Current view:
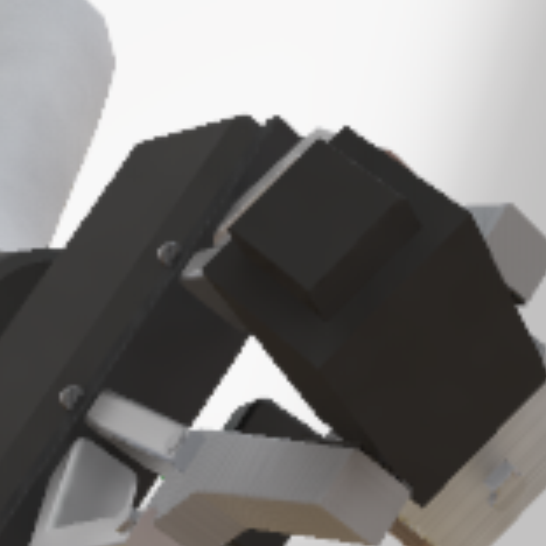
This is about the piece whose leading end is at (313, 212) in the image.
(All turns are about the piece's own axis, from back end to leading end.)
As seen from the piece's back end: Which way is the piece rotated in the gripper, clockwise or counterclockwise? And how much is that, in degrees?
Counterclockwise, 14°

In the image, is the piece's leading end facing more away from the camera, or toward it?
Toward

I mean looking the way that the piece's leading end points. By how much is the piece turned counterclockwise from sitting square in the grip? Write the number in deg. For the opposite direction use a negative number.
14
